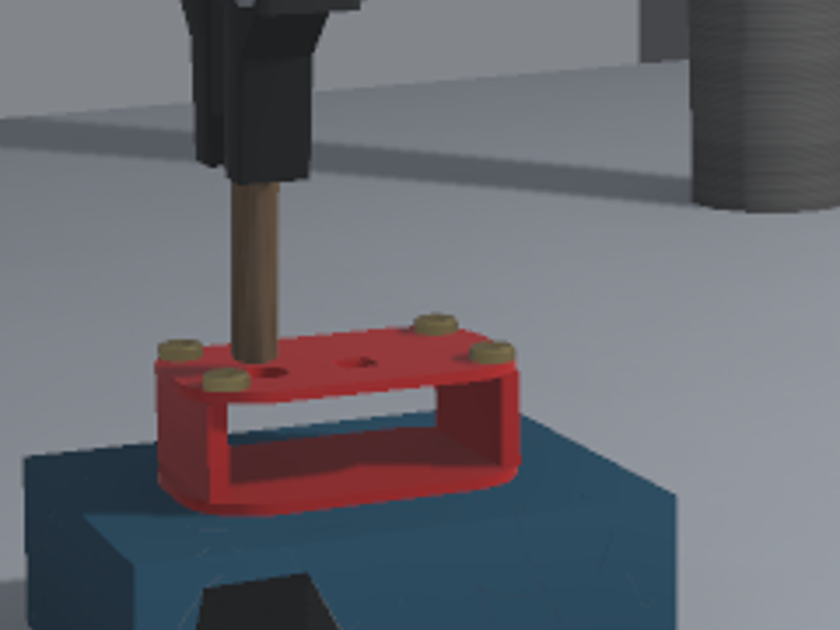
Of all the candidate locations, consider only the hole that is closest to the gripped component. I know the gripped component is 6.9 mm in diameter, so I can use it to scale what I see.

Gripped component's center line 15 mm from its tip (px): [255, 260]
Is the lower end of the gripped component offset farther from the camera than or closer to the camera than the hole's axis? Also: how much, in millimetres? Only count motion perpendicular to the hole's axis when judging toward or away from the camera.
Hard to tell from this view: somewhere between 6.0 mm closer and 4.0 mm farther. A closer look or another angle would help.
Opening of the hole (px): [264, 372]
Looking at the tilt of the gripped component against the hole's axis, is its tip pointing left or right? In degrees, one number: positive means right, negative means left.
-1.2
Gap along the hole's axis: 2.5 mm
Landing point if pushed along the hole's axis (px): [255, 371]
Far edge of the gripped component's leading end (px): [255, 345]
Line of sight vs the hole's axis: 77.0°
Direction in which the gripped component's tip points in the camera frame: [-0.01, 0.97, 0.25]
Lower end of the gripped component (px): [255, 354]
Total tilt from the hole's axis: 10.9°
